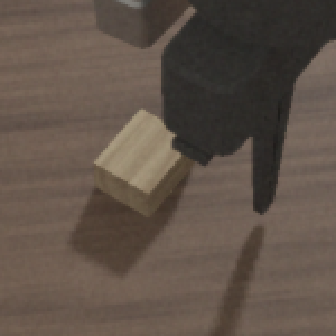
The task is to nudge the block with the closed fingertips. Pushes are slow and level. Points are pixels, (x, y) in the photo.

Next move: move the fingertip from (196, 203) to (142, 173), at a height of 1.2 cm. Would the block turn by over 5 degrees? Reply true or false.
true
